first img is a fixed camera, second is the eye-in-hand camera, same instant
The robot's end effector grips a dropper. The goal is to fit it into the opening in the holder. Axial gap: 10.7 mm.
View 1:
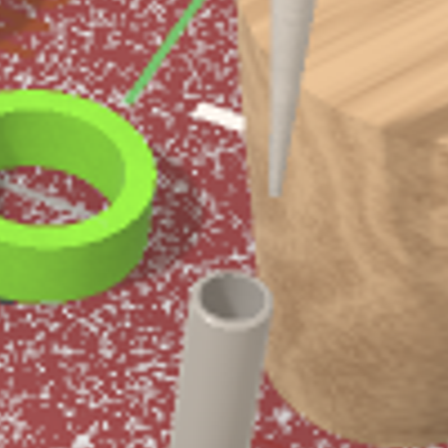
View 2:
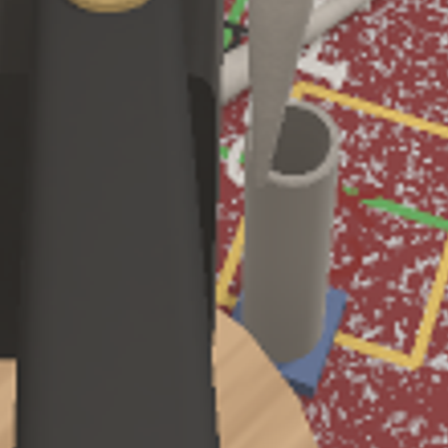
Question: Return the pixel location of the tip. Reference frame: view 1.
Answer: (275, 193)

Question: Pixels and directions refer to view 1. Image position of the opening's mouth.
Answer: (232, 297)

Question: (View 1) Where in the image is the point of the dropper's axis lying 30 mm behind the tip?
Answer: (290, 30)

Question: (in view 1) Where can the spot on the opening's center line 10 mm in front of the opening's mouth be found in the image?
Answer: (240, 246)

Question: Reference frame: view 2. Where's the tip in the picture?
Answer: (258, 181)

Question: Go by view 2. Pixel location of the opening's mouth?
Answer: (292, 140)

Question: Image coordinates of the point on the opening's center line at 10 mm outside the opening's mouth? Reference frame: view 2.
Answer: (295, 101)

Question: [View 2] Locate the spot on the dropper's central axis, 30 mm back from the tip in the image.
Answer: (274, 48)

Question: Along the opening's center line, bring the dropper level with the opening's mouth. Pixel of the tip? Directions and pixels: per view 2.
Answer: (257, 222)

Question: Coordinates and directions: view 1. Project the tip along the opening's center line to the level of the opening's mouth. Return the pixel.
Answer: (266, 248)

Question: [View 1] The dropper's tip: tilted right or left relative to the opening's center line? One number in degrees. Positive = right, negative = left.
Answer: 3

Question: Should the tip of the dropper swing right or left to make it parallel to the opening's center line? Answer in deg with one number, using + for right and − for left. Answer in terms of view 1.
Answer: -3

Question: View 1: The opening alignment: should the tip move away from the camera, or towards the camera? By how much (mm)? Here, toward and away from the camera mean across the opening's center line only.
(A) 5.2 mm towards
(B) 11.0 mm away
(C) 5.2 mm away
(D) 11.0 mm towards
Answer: D

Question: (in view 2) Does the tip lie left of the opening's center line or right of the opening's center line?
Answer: left

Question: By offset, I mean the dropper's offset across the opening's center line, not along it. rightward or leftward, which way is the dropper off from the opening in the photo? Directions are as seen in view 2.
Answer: leftward

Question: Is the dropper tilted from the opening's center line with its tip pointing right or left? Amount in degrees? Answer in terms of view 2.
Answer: left, 3°

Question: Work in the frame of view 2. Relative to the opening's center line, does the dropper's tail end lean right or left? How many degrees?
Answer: right, 3°
